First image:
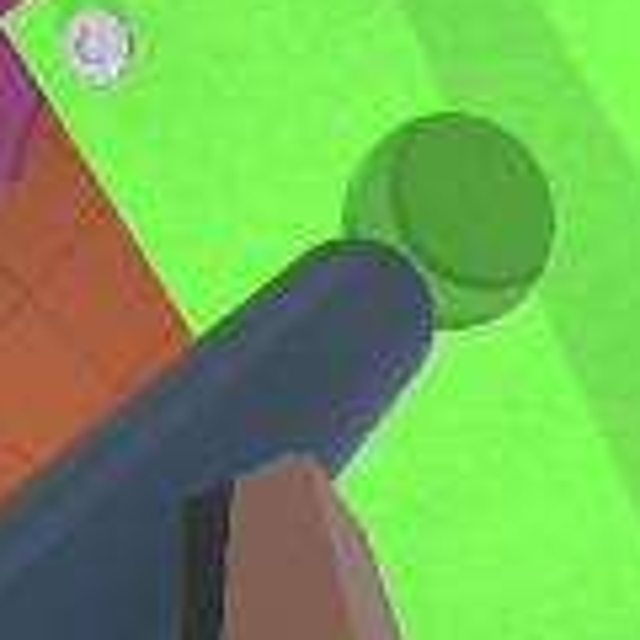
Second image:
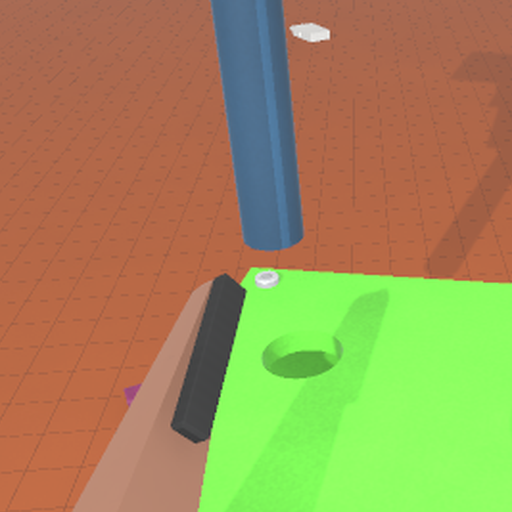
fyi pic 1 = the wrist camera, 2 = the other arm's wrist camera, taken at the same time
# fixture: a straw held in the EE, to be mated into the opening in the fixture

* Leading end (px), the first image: (352, 320)
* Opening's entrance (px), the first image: (446, 223)
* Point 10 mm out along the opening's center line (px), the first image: (419, 245)
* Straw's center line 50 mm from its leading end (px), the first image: (136, 542)
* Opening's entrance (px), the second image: (302, 353)
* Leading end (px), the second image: (273, 235)
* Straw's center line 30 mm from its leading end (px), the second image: (254, 63)
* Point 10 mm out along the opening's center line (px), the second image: (296, 309)
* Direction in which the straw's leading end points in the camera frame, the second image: [-0.02, 0.85, 0.53]
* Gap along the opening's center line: 25.8 mm
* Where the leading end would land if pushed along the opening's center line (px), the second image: (289, 356)
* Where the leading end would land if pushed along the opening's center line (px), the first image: (431, 253)
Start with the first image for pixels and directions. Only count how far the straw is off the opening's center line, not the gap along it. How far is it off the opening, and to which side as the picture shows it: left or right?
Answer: 1.0 mm to the left
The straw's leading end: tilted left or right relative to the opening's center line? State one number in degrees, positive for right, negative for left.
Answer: -2
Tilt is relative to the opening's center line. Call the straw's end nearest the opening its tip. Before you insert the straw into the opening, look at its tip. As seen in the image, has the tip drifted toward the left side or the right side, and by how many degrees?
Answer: The left side, 2 degrees
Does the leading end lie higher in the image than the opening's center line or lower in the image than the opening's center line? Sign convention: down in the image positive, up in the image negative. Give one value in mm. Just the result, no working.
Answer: 2.2
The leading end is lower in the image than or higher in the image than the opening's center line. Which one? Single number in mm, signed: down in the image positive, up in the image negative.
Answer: 2.2
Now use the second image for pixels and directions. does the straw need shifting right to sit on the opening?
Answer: yes
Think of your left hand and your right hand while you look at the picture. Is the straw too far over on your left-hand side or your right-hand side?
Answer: It's too far over on the left-hand side.
